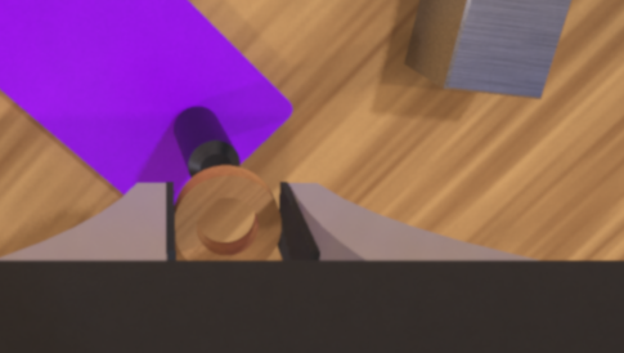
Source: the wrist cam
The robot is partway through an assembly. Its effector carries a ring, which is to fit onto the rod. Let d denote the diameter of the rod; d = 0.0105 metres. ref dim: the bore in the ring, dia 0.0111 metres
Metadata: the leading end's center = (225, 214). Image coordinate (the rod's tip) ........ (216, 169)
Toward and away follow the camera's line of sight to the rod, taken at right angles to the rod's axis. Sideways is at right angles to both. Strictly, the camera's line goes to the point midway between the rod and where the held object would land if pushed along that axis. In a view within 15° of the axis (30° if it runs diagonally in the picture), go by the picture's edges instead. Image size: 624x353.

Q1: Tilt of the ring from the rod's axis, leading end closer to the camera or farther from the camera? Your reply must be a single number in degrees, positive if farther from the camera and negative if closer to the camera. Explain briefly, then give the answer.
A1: Leading end at (225, 214)
10 mm back along its center line: (229, 234)
If it were straight, that would be at (235, 238)
The difference has a component of 6.2 px closer to the camera
At about 5.07 px/mm, that's 6.2 / 5.07 = 1.2 mm
Its tail end leans asin(1.2 / 10) = 7° that way, so its leading end points farther from the camera
So: 7

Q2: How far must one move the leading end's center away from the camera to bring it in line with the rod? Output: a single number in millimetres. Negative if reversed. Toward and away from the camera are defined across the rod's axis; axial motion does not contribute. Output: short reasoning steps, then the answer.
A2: Leading end at (225, 214), rod at (216, 169)
Gap along the axis ≈ 10.1 mm
Pushed straight on, it lands at (215, 193)
Its miss has a component of 21.4 px farther from the camera
Scale that way ≈ 4.63 px/mm
Offset = 21.4 / 4.63 = 4.6 mm
So: -4.6

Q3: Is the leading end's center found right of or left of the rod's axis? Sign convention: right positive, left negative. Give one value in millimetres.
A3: -2.1

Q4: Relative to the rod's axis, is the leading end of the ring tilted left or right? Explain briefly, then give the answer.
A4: Leading end at (225, 214)
10 mm back along its center line: (229, 234)
If it were straight, that would be at (235, 238)
The difference has a component of 4.3 px left
At about 5.76 px/mm, that's 4.3 / 5.76 = 0.7 mm
Its tail end leans asin(0.7 / 10) = 4° that way, so its leading end points right
So: right

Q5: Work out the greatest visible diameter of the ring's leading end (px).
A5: 103 px

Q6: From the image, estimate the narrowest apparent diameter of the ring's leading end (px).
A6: 96 px

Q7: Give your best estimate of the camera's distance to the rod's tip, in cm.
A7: 15.6 cm

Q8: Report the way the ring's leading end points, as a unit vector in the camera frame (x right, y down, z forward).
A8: [0.00, -0.28, 0.96]
